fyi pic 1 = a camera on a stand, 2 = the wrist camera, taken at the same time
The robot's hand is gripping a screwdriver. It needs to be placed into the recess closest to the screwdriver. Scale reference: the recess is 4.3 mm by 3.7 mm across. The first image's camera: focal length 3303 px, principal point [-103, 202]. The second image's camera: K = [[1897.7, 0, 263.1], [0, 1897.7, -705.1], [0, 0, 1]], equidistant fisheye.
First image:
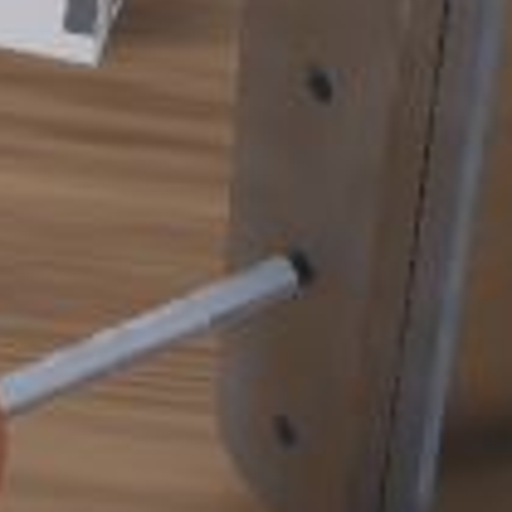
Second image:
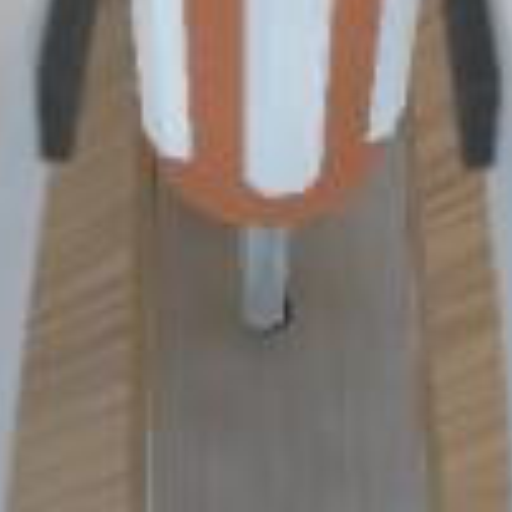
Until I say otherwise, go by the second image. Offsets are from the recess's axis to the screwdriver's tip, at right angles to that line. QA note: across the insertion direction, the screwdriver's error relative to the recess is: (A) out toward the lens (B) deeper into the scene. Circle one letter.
A
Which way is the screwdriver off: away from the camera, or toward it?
toward
